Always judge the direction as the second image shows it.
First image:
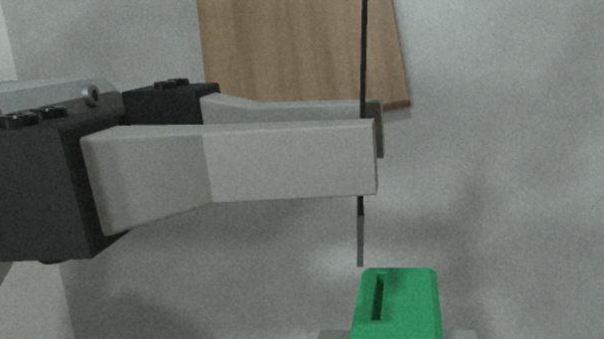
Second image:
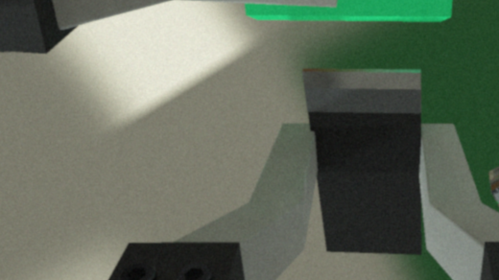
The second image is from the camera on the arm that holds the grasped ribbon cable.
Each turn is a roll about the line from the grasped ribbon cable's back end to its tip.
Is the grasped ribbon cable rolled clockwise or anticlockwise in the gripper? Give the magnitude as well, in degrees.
5 degrees clockwise

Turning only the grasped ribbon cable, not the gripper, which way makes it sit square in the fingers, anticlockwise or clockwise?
Anticlockwise
